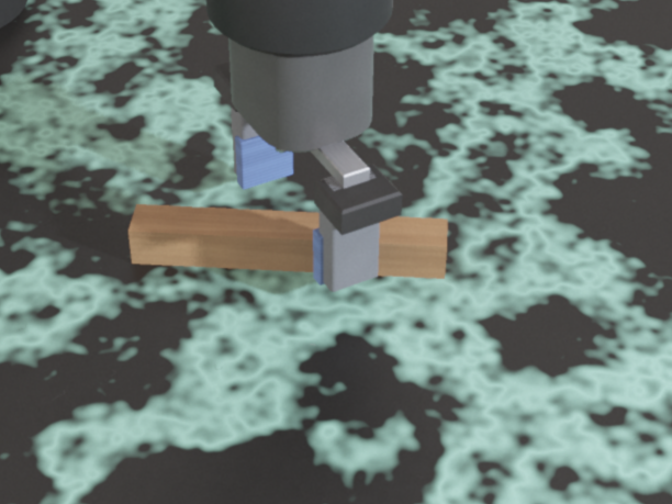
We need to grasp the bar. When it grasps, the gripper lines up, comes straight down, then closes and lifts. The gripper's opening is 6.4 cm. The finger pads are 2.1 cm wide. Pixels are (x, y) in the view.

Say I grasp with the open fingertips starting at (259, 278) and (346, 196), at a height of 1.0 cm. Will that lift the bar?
Yes
